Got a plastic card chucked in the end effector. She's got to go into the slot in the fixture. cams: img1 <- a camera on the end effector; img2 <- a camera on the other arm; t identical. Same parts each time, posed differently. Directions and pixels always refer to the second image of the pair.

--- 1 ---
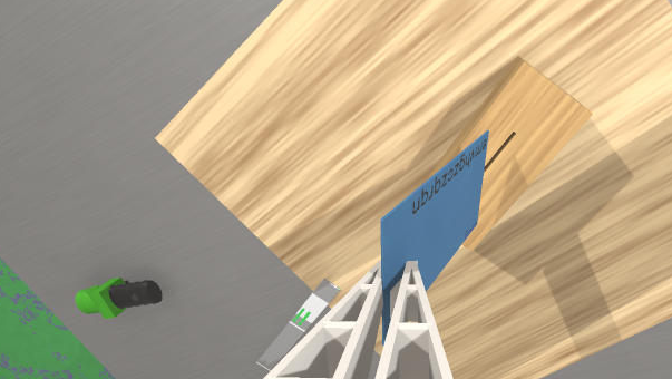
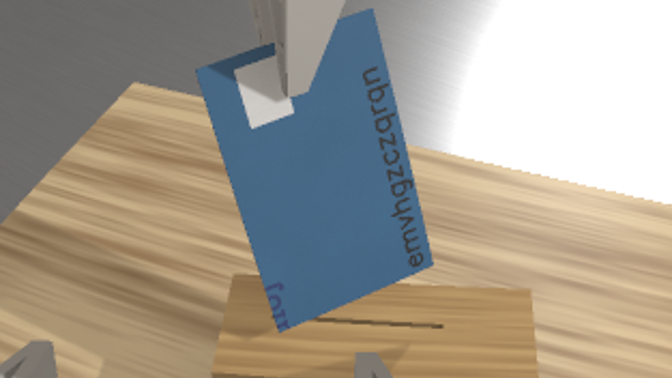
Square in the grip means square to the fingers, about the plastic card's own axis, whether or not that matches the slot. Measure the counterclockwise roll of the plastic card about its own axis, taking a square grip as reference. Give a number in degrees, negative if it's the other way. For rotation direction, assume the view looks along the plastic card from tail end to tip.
-4

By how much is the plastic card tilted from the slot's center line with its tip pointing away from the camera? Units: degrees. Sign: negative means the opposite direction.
-16

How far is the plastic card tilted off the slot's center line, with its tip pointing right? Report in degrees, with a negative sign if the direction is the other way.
14

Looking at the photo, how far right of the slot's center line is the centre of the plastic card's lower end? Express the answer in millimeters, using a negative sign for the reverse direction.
0.1
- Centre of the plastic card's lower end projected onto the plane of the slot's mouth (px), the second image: [357, 321]
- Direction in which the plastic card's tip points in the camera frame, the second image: [0.25, 0.91, 0.34]

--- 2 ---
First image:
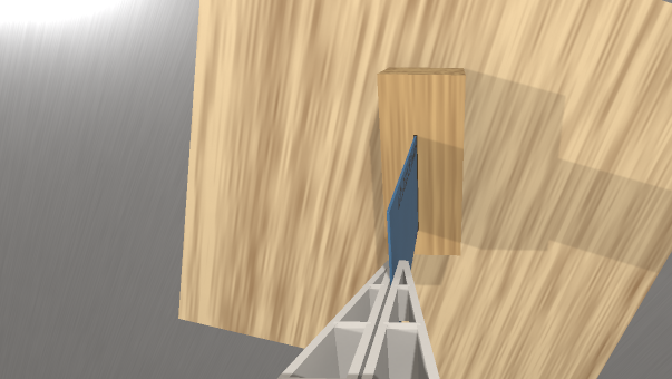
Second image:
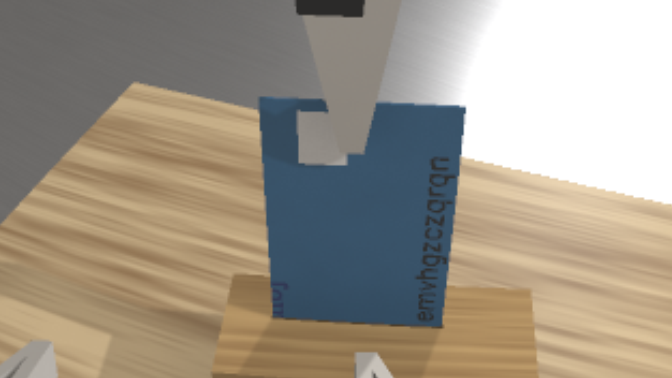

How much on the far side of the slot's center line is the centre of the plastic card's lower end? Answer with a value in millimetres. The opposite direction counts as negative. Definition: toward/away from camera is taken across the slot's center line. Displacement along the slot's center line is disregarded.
0.0

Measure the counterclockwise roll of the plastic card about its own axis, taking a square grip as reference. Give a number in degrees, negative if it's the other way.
0

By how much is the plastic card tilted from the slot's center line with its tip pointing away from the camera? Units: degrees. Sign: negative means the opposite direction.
0

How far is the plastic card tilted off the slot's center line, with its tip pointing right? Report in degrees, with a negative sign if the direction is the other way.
0

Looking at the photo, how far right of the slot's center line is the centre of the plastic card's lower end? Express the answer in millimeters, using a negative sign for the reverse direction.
0.0
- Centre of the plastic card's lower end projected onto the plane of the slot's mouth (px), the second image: [357, 321]
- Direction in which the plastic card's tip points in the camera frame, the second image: [0.01, 0.80, 0.60]

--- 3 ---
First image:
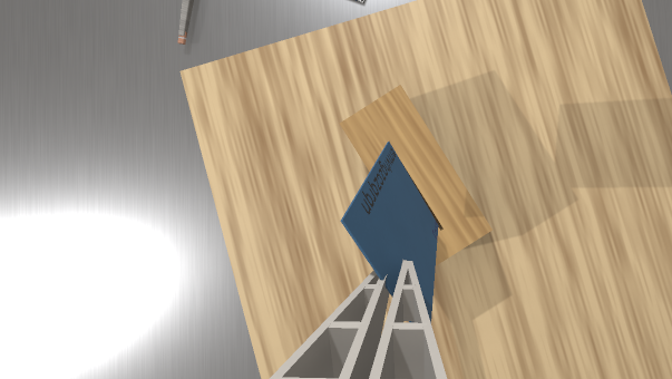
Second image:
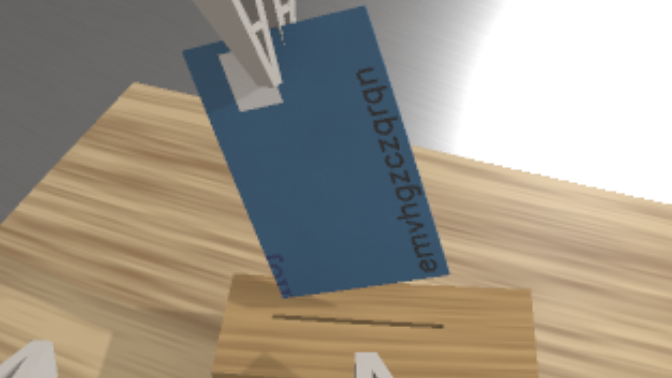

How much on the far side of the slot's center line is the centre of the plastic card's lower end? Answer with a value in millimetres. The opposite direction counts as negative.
-1.9

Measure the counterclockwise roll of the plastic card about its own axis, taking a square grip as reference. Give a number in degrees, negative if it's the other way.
28

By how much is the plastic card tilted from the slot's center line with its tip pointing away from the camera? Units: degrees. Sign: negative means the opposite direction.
-12

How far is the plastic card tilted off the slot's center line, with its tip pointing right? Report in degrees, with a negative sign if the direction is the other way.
18

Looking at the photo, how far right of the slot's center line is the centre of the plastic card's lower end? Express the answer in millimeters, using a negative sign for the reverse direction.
2.0
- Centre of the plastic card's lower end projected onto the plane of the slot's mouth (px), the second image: [363, 326]
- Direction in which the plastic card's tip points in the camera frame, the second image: [0.31, 0.87, 0.38]

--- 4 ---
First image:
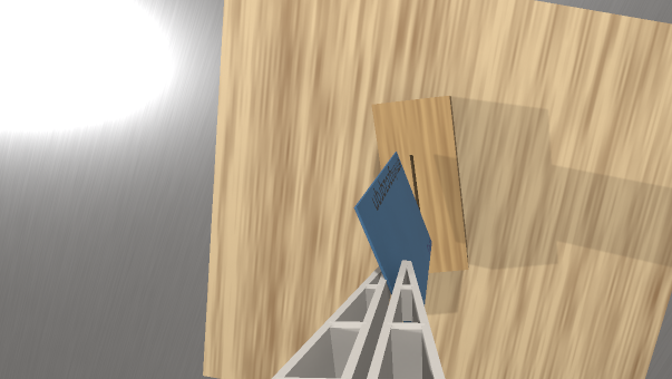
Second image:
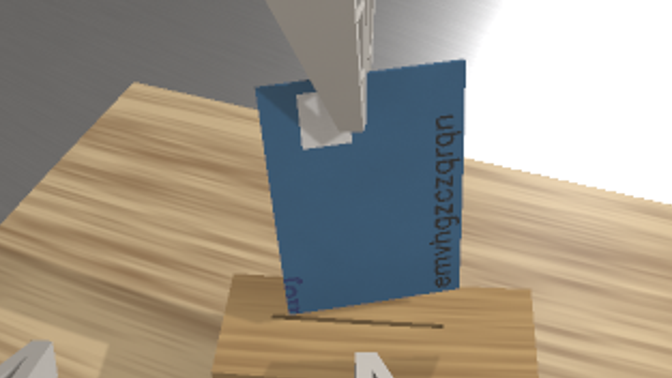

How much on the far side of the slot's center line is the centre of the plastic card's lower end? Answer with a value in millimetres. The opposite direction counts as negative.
-0.1

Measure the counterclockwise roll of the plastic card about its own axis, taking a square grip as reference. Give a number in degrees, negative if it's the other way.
20

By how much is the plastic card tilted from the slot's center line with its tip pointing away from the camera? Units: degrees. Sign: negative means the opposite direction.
1

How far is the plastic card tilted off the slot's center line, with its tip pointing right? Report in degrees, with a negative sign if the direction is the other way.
4

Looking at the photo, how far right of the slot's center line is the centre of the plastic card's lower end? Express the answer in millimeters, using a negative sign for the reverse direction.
5.3
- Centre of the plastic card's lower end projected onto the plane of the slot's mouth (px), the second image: [373, 322]
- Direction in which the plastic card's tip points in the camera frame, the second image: [0.08, 0.79, 0.61]
